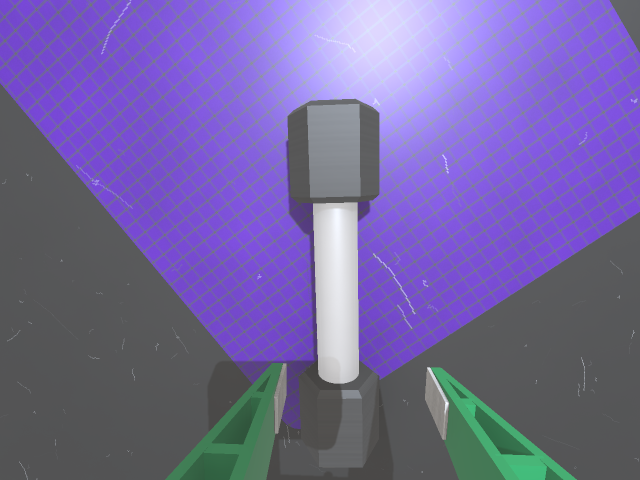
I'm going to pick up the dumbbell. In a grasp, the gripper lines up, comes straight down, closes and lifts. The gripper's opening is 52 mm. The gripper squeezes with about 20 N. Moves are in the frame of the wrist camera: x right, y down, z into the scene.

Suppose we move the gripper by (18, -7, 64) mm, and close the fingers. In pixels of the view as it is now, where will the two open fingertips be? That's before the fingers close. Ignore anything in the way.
(329, 319) and (420, 322)

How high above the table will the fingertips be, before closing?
20 mm

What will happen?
A finger hits the dumbbell on the way in.

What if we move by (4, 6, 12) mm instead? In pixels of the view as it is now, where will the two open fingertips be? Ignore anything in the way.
(299, 380) and (425, 384)

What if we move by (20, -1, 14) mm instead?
(337, 362) and (463, 366)

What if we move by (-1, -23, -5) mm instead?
(281, 320) and (426, 323)
